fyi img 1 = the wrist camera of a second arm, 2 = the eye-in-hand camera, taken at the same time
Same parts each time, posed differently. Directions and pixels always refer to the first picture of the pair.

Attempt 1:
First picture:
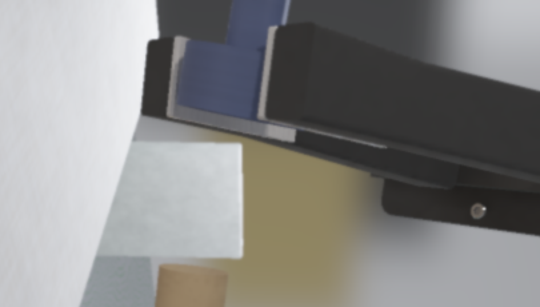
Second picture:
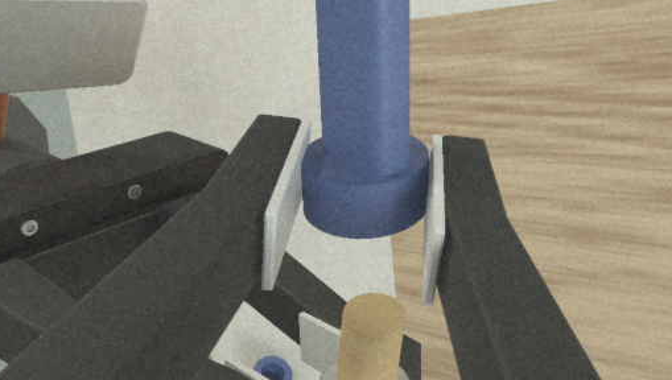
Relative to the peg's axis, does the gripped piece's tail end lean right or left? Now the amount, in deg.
right, 3 degrees
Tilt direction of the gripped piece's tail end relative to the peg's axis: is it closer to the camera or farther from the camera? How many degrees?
closer, 6 degrees
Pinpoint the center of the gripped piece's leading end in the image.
(241, 117)

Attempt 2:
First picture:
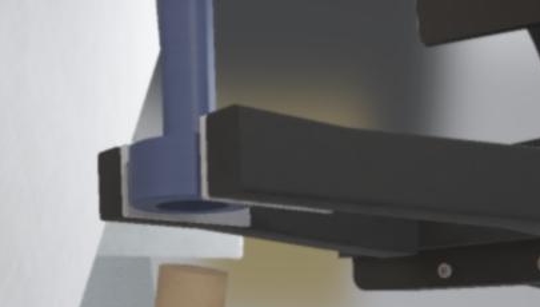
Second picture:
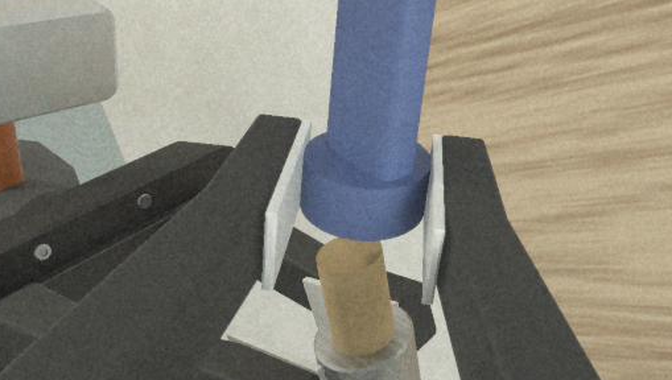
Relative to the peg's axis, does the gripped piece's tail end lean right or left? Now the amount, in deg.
left, 8 degrees
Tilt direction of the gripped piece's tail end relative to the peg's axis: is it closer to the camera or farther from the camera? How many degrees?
farther, 10 degrees
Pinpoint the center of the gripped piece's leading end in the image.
(193, 206)

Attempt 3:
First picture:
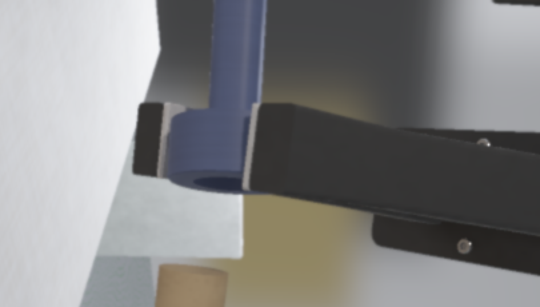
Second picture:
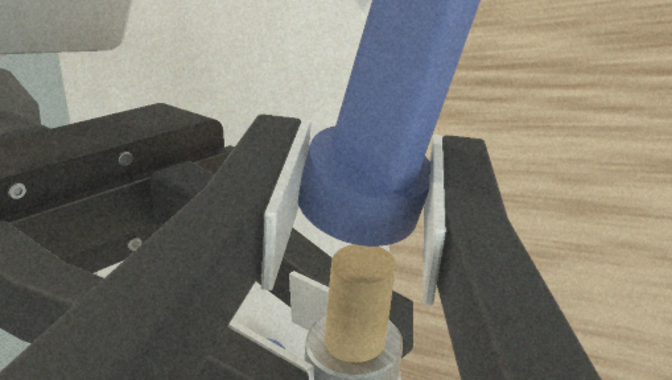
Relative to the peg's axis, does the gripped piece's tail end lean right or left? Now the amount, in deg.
left, 4 degrees
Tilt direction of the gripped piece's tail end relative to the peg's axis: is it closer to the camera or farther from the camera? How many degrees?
farther, 10 degrees
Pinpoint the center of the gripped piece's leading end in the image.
(231, 184)

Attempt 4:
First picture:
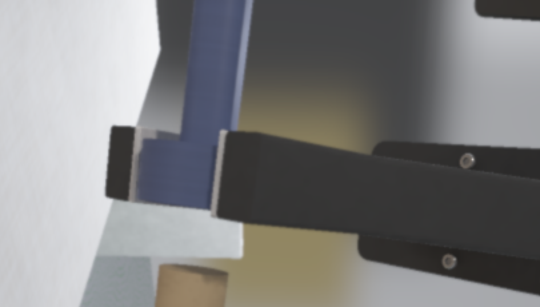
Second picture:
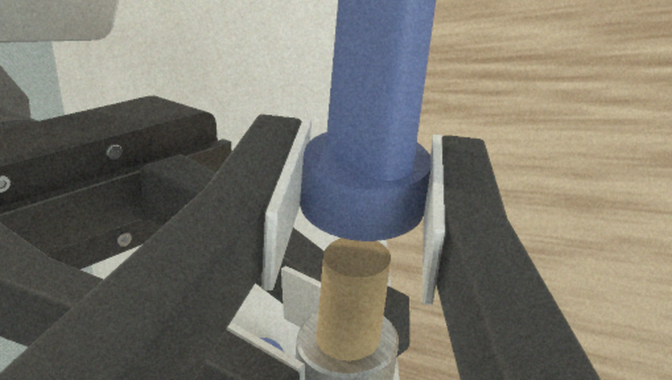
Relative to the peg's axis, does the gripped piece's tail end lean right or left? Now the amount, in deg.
0 degrees
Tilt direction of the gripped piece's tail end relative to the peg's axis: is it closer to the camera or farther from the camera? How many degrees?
0 degrees
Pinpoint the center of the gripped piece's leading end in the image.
(201, 207)
